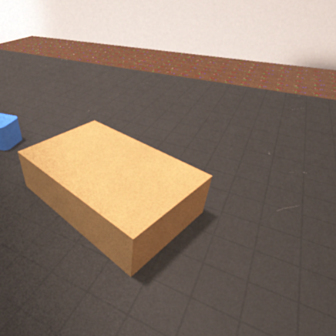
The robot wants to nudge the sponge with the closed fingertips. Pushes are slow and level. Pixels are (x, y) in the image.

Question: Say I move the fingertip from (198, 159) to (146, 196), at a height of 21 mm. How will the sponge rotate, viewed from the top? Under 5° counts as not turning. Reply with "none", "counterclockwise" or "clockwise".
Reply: clockwise
